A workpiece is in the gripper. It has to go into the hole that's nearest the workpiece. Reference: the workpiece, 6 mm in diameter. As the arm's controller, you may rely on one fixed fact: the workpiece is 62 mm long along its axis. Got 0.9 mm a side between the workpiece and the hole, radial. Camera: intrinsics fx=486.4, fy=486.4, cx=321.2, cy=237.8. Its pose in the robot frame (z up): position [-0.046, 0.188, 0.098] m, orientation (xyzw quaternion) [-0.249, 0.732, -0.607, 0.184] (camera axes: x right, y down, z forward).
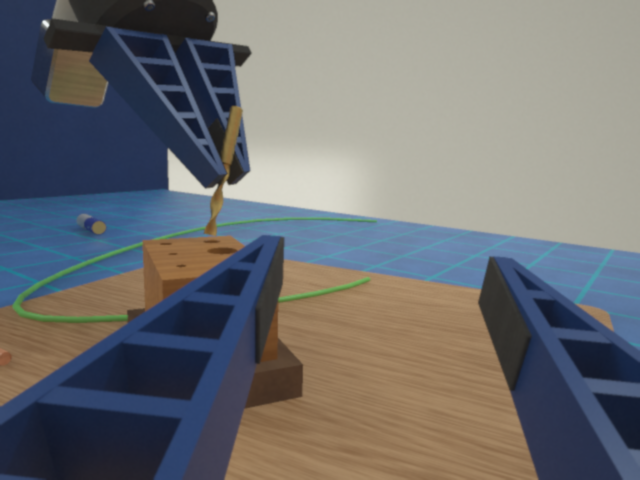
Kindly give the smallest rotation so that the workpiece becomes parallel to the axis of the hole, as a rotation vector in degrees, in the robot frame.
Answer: [-16, 0, 0]
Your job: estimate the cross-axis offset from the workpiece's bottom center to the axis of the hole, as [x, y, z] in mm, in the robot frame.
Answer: [-0.2, -1.0, 0.0]
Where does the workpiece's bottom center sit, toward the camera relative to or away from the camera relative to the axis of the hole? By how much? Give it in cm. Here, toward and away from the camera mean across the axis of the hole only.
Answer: Unclear from this view: somewhere between 0.90 cm toward and 0.20 cm away. I'd look again from closer, or from another side.
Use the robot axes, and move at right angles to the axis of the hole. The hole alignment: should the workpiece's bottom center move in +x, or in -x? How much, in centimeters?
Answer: 0.02 cm -x
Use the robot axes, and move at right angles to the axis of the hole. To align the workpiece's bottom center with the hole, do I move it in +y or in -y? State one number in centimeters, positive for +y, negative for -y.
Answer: -0.10
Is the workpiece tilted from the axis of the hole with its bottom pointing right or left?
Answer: Left
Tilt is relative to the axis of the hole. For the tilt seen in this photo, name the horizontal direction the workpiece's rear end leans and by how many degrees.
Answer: Right, 12°
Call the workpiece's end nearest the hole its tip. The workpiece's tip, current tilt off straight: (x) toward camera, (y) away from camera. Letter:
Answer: x
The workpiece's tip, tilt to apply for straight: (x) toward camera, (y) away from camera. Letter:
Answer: y
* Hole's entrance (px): (211, 241)
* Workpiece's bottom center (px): (209, 235)
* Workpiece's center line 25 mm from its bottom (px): (220, 183)
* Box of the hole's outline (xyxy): [203, 239, 220, 243]
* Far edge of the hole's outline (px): (211, 239)
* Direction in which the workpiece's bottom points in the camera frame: [-0.20, 0.98, -0.03]
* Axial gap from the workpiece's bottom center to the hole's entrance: 0.32 cm
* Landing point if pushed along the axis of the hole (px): (209, 241)
